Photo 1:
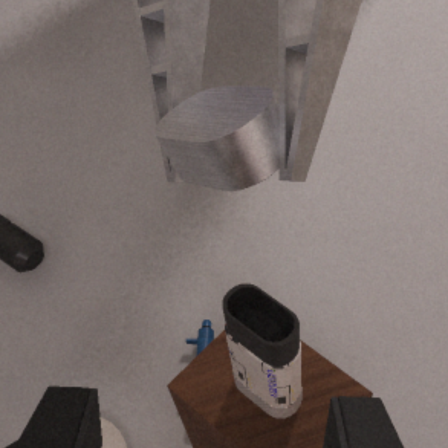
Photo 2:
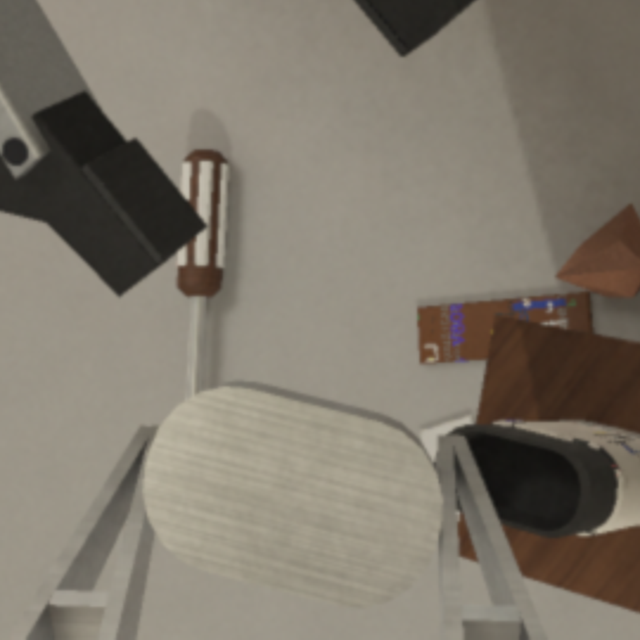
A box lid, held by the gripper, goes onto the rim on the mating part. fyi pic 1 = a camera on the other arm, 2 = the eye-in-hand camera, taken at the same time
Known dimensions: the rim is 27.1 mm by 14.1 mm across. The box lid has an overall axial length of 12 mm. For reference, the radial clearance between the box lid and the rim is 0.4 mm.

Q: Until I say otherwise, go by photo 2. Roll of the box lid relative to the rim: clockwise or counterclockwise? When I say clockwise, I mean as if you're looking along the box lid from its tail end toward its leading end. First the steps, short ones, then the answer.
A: Across its leading end, its midline runs from x=165, y=446 to x=434, y=515
Matched to the rim, that would run from x=164, y=451 to x=435, y=510
So it's rolled about 2° clockwise
Final answer: clockwise
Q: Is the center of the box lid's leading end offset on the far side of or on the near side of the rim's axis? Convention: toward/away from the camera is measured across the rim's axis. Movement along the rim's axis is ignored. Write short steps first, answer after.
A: Photo 2: leading end at x=299, y=480, rim at x=509, y=480
Photo 1: leading end at x=234, y=160, rim at x=260, y=313
Let g be the gap along the axis, d the offset away from photo 2's camera, and s the offset downward in photo 2
s ≈ -2.1 mm
In photo 2 it looks 24.3 mm out along the axis: 0.37 g + 0.93 d + 0.01 s = 24.3
In photo 1 it looks 34.5 mm out along the axis: 0.52 g - 0.41 d + 0.75 s = 34.5
Solving: g = 68.5 mm, d = -1.1 mm
Final answer: near side
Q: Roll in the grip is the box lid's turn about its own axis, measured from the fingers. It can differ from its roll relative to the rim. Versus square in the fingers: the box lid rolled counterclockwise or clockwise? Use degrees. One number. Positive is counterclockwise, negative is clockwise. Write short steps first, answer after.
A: Across its leading end, its midline runs from x=165, y=446 to x=434, y=515
Square in the fingers, that would run from x=161, y=476 to x=438, y=485
So it's rolled about 12° clockwise
Final answer: -12
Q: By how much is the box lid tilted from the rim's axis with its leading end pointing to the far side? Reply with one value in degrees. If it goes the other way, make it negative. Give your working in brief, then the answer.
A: Leading end at x=299, y=480
10 mm back along its center line: x=293, y=492
If it were straight, that would be at x=253, y=483
The difference has a component of 34.5 px to the near side
At about 7.77 px/mm, that's 34.5 / 7.77 = 4.4 mm
Its tail end leans asin(4.4 / 10) = 26° that way, so its leading end points to the far side
Final answer: 26
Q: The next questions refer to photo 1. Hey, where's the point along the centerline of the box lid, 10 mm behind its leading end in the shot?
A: x=214, y=121
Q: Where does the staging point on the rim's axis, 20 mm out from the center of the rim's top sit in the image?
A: x=256, y=278
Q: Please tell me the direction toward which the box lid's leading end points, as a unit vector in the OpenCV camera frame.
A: [0.44, 0.69, 0.58]
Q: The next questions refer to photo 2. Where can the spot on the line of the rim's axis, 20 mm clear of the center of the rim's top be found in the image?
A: x=459, y=484
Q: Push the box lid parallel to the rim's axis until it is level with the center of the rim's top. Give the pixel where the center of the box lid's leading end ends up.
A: x=516, y=465
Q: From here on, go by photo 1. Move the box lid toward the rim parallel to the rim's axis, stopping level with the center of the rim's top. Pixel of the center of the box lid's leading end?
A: x=253, y=317
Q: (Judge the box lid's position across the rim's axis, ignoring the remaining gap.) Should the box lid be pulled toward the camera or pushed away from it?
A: pushed
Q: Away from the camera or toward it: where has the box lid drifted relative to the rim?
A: Toward it
